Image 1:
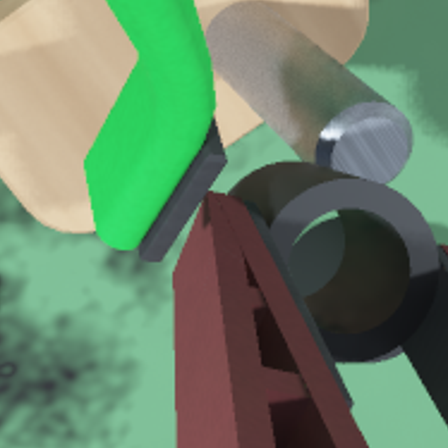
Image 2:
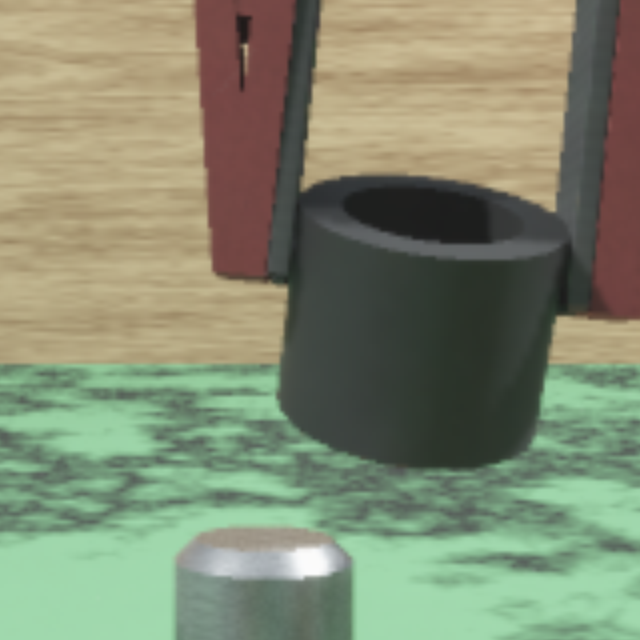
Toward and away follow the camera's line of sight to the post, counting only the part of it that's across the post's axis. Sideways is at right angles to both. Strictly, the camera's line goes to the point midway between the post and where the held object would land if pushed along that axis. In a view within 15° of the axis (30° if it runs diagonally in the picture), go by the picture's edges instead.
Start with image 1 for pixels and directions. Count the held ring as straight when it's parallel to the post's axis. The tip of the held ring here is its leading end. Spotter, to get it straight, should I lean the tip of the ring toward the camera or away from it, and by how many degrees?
Toward the camera, 15°
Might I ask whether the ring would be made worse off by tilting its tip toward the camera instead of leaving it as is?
No
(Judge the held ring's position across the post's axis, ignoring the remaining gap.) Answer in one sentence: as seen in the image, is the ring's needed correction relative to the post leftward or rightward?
Its needed correction is rightward.
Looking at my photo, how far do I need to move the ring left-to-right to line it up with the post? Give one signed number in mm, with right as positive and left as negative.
+15.0 mm
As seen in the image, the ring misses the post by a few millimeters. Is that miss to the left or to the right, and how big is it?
To the left, 15.0 mm
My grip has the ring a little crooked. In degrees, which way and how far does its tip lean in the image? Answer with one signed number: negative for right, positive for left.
11°
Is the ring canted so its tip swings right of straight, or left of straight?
Left
